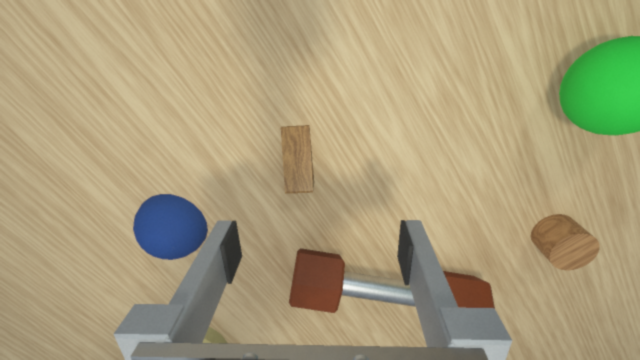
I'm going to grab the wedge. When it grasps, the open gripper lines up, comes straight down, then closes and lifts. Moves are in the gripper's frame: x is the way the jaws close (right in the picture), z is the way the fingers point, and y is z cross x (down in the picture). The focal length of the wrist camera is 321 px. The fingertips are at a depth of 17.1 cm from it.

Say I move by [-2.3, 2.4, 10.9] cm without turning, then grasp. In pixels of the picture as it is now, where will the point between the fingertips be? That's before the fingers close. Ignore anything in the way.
[298, 185]

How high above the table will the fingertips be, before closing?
2.5 cm

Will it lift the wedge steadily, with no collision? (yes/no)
no

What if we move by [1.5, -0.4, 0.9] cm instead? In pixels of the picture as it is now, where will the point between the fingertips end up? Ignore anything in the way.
[345, 223]

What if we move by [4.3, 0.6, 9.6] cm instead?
[377, 172]
